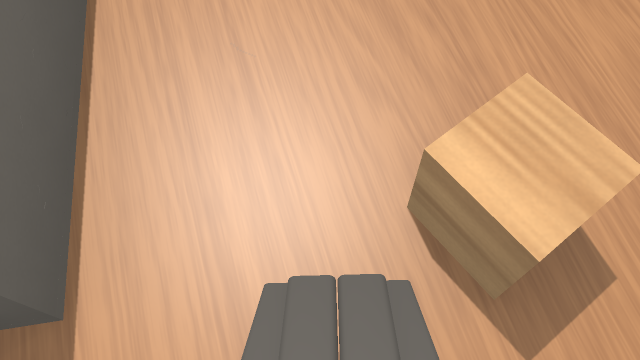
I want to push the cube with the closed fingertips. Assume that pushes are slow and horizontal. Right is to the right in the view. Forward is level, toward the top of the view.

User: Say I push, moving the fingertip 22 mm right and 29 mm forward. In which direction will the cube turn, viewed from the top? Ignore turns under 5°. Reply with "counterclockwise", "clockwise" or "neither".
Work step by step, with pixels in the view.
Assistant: The push goes from (337, 322) to (455, 158).
In the view, it goes mostly up.
The center of mass is at (509, 190). Projected to the push's height, it's at (524, 170).
The push's line passes left of the center of mass.
Pushing up, left of the center of mass, turns it clockwise.
Answer: clockwise
